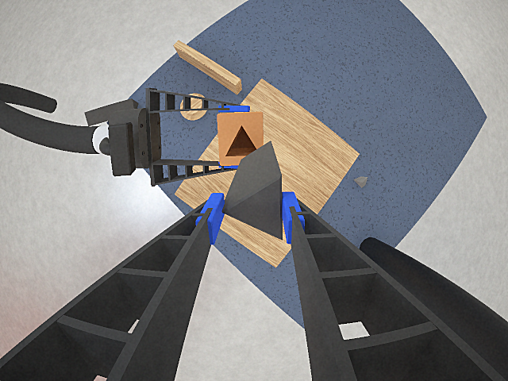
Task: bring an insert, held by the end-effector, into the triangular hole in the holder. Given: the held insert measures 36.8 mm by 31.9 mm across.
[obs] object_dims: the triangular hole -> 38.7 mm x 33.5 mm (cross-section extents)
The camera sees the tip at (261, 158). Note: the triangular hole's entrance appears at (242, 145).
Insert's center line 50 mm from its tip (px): (261, 169)
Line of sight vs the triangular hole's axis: 9°
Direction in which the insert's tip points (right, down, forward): [0.01, -0.34, 0.94]
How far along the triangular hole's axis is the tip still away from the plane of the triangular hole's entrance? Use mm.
Hard to tell when looking along the axis: about 6 to 33 mm. A side view would settle it.
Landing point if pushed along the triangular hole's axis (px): (261, 156)
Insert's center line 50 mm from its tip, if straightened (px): (261, 169)
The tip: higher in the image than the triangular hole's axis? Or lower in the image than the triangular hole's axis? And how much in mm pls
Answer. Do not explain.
Lower, 11.5 mm
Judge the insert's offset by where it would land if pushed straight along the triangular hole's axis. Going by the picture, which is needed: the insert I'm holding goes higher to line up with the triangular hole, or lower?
higher
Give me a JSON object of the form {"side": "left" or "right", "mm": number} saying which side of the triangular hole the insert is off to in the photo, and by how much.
{"side": "right", "mm": 20.6}
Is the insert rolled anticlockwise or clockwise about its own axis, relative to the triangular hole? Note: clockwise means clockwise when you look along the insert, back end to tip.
Clockwise
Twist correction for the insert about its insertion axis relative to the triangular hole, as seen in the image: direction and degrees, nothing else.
counterclockwise 29°
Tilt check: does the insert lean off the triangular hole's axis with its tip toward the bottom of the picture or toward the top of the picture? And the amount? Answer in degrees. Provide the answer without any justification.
0°
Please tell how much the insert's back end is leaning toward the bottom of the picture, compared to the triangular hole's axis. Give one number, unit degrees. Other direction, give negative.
0
